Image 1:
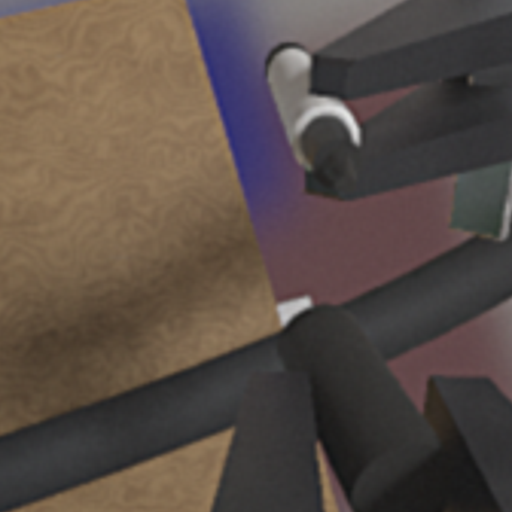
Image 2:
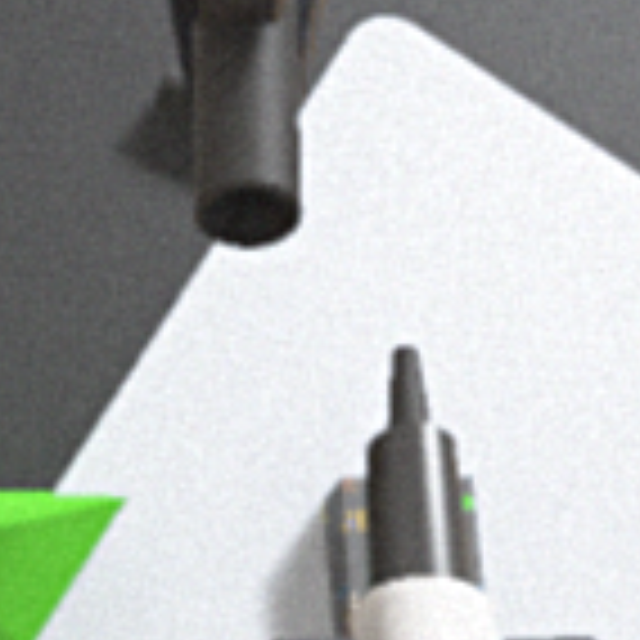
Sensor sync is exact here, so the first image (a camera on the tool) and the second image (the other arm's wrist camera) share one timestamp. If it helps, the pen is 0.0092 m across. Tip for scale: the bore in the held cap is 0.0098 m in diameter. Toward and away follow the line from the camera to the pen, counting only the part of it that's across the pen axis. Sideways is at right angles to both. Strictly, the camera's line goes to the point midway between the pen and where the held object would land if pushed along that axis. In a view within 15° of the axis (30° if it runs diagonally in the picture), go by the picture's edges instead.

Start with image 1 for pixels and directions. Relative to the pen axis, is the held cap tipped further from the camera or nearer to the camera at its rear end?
further
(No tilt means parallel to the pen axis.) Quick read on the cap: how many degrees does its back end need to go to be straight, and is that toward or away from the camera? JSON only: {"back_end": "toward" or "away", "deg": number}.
{"back_end": "toward", "deg": 4.0}
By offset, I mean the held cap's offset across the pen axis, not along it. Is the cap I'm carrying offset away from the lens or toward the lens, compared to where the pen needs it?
It's offset away from the lens.
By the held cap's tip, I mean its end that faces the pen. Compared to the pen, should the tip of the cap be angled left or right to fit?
Right.
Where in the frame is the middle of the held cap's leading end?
(318, 342)
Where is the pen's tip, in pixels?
(347, 184)
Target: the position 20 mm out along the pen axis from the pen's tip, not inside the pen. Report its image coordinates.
(370, 228)
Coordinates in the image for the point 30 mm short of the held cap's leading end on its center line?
(394, 472)
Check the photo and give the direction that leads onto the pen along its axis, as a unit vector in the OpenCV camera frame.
[-0.07, -0.52, 0.85]
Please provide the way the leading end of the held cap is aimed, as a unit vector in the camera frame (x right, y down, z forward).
[-0.22, -0.52, 0.82]
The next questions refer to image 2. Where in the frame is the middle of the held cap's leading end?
(248, 218)
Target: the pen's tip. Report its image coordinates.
(404, 353)
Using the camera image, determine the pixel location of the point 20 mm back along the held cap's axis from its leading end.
(245, 61)
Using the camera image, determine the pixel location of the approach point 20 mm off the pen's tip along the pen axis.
(394, 193)
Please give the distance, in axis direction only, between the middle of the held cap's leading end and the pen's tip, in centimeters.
2.3 cm
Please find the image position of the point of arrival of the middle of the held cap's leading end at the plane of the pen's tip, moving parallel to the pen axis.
(248, 396)
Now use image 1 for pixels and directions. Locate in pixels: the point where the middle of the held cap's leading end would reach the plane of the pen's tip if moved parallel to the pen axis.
(301, 276)
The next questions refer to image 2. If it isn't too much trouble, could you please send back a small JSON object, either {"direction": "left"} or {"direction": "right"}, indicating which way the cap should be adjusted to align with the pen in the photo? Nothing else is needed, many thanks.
{"direction": "right"}
